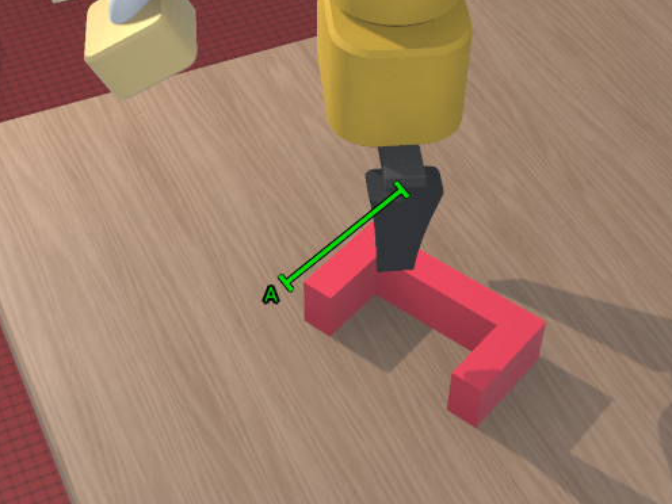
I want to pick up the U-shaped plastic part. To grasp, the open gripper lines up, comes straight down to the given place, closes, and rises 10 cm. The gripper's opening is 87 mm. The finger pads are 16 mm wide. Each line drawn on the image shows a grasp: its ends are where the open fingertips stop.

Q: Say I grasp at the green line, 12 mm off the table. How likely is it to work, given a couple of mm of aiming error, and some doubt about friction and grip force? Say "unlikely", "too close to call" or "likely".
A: unlikely
